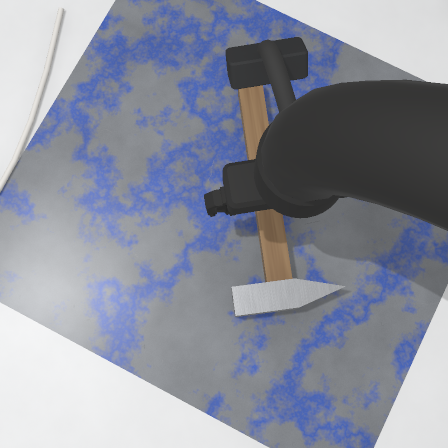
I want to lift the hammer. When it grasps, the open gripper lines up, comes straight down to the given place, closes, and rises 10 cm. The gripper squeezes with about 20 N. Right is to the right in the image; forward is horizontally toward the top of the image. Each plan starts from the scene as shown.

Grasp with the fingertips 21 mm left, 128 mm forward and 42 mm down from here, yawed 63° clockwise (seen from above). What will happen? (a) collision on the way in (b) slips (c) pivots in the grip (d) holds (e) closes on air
b

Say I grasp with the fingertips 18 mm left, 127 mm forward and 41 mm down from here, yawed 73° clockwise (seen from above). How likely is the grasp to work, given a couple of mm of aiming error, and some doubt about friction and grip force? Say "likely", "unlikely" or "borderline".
unlikely

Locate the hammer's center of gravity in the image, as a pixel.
(275, 282)
